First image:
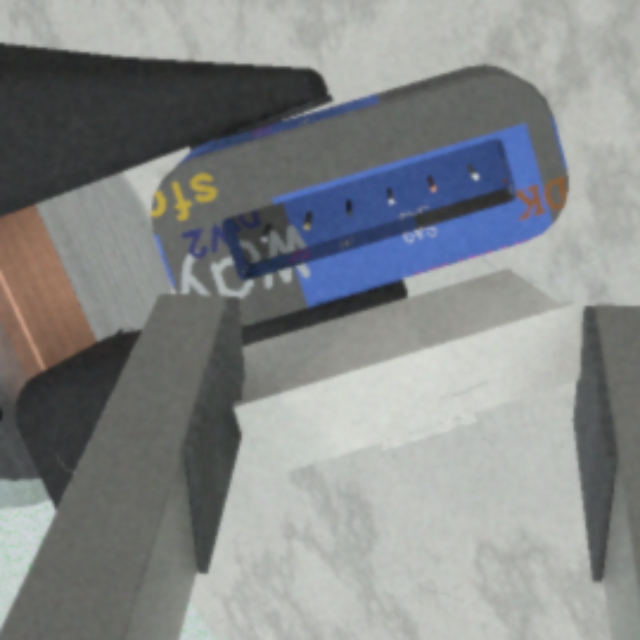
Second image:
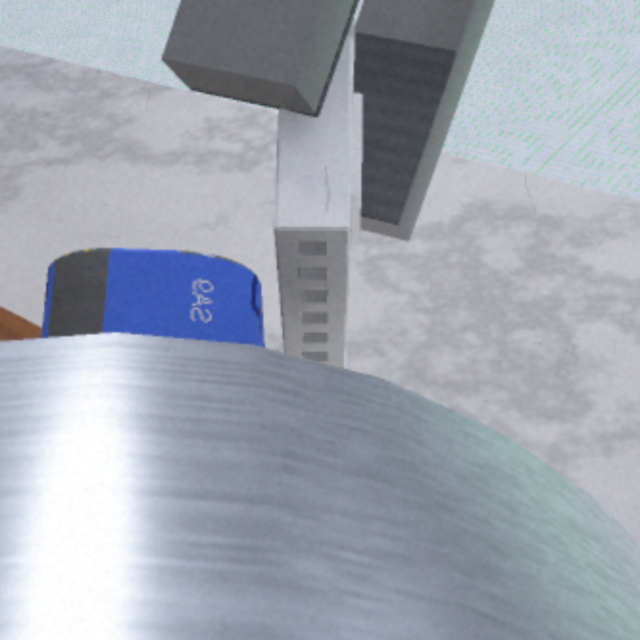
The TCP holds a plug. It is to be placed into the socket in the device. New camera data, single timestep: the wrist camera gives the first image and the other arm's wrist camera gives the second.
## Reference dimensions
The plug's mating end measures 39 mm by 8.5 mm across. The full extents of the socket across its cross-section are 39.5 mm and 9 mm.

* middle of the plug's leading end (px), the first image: [383, 336]
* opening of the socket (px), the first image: [370, 209]
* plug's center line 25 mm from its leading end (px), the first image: [414, 384]
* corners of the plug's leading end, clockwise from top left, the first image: [234, 348], [510, 266], [525, 324], [252, 407]
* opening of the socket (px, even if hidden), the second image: [182, 330]
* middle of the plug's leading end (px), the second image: [313, 307]
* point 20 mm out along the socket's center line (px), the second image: [192, 186]
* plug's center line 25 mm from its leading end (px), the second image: [317, 137]
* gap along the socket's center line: 3 mm
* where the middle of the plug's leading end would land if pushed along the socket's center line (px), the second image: [313, 328]
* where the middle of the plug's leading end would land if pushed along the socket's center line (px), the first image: [382, 330]
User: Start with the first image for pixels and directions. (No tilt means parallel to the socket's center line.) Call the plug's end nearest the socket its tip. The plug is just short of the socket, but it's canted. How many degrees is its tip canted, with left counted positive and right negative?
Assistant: +7°
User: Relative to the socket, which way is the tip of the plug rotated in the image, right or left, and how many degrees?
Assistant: Left, 7 degrees
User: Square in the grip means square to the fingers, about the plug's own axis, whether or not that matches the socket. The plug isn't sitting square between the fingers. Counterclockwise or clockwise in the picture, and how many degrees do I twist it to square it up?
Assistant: Clockwise, 16°
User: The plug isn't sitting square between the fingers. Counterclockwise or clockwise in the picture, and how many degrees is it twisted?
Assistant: Counterclockwise, 16°
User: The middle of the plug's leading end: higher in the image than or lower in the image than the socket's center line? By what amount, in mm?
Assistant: lower, 17 mm
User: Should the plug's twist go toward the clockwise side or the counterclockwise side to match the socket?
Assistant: counterclockwise
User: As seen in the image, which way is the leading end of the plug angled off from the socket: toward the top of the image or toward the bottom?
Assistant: bottom
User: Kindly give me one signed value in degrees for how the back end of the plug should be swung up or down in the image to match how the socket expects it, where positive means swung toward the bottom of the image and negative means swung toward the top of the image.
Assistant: +3°
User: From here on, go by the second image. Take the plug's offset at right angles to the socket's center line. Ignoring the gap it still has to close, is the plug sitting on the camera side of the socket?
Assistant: Yes
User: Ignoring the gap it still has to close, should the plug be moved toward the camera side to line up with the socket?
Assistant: No
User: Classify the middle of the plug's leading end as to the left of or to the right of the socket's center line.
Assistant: right
